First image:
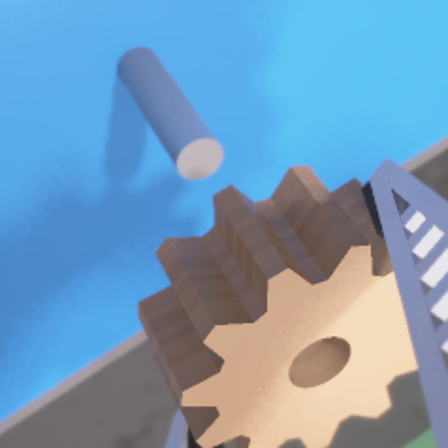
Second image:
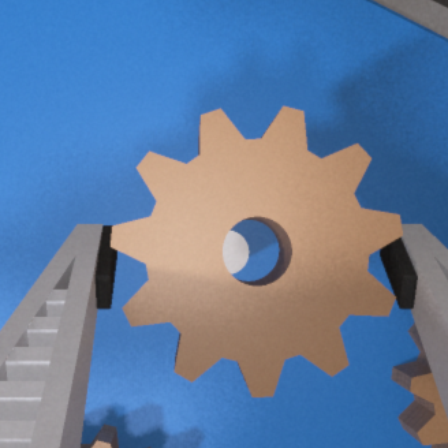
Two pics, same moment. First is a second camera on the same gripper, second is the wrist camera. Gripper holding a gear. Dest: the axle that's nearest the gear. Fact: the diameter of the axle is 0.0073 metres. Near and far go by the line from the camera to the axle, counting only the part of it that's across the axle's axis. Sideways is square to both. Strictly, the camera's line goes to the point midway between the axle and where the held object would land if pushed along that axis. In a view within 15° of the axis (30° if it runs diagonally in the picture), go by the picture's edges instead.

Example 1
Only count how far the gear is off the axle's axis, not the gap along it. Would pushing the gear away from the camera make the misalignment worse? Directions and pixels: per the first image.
Yes

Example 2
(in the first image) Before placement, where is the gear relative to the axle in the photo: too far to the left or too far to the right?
It's too far to the left.

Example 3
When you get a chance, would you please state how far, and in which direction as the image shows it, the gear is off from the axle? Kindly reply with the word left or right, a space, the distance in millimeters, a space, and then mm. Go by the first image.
left 1 mm
